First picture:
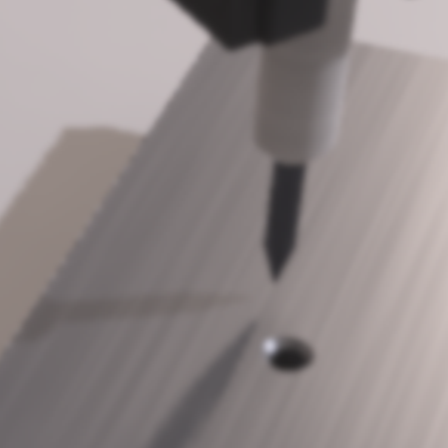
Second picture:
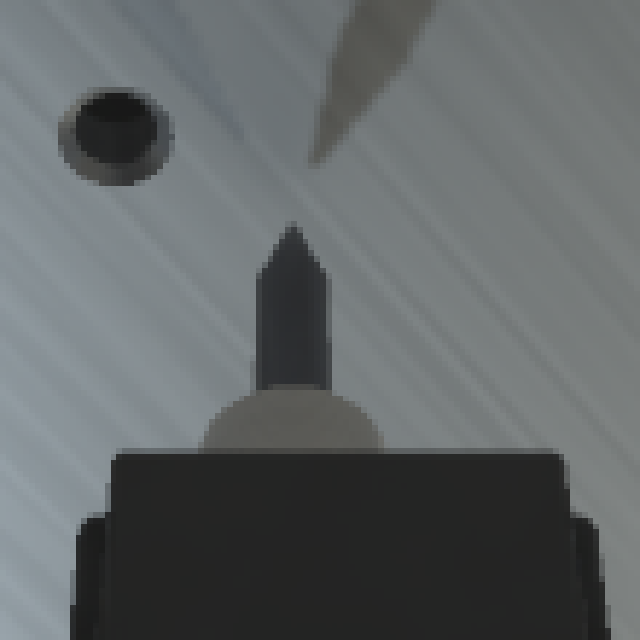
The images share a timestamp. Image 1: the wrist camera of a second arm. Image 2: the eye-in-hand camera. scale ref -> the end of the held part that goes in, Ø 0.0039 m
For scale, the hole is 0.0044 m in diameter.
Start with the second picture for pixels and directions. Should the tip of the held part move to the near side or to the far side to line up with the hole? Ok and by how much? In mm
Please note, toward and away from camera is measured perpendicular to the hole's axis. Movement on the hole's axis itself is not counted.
5 mm to the near side
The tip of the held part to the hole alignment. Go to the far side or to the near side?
near side
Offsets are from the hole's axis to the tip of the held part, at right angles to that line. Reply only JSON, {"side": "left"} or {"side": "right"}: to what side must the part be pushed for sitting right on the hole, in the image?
{"side": "left"}
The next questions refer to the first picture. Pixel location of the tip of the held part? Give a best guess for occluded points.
(274, 281)
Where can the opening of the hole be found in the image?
(287, 354)
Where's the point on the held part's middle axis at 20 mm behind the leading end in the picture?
(292, 147)
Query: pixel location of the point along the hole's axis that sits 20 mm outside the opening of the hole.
(303, 217)
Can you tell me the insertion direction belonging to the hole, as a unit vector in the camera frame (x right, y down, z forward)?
[0.05, 0.72, 0.69]
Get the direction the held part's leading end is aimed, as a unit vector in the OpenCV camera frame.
[0.03, 0.69, 0.72]
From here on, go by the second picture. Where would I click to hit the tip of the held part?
(292, 228)
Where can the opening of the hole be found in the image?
(115, 137)
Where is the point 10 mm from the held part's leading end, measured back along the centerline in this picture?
(292, 331)
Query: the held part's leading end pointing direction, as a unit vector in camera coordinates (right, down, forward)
[0.00, -0.64, 0.77]
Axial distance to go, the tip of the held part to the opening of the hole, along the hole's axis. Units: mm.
2 mm
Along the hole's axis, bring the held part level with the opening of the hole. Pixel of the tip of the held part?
(290, 206)
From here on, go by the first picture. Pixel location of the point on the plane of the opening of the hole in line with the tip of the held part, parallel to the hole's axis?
(273, 296)
